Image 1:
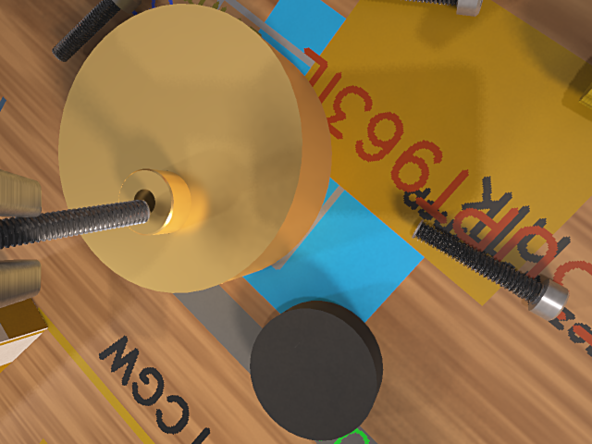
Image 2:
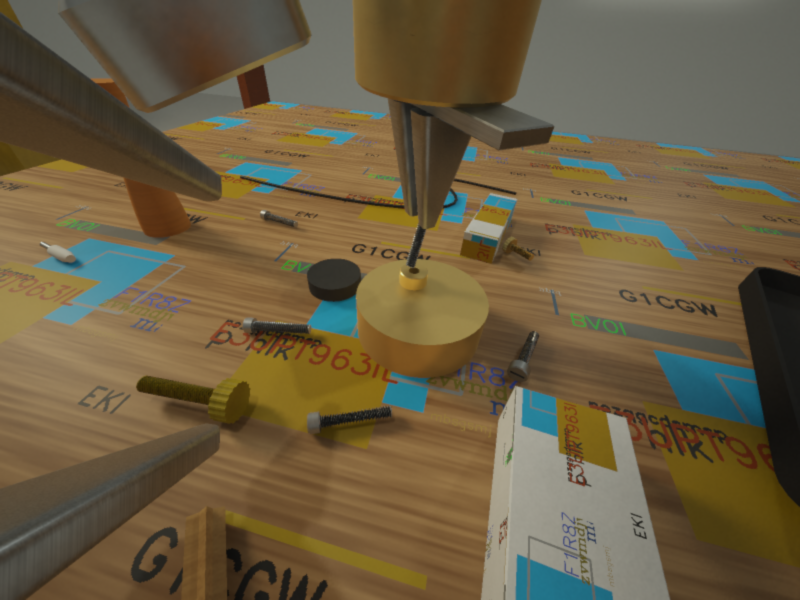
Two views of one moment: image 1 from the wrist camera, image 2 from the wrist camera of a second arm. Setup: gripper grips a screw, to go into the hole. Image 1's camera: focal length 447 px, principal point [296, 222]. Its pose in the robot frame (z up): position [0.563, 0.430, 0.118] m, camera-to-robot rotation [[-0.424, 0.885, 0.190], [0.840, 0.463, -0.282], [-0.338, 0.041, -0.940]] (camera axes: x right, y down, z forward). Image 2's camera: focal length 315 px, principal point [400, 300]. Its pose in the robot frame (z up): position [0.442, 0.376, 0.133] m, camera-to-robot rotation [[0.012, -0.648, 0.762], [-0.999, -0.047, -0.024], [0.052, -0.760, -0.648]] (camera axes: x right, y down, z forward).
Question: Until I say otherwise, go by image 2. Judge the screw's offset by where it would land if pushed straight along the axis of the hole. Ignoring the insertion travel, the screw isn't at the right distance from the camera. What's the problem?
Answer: It's too far from the camera.

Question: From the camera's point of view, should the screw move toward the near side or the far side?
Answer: Toward the near side.

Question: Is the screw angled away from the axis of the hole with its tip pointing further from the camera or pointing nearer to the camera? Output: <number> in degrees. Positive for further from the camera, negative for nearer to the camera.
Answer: -16

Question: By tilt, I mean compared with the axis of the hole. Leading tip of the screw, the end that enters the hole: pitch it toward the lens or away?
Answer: Away
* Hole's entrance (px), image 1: [144, 202]
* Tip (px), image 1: [143, 211]
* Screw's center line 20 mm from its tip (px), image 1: [61, 224]
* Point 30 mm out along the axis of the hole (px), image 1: [41, 202]
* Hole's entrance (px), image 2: [414, 270]
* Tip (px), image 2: [410, 265]
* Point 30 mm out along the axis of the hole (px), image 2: [418, 224]
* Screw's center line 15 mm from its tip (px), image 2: [417, 242]
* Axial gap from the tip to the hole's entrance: 0.003 m
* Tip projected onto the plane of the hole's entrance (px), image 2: [409, 269]
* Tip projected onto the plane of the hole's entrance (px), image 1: [150, 210]
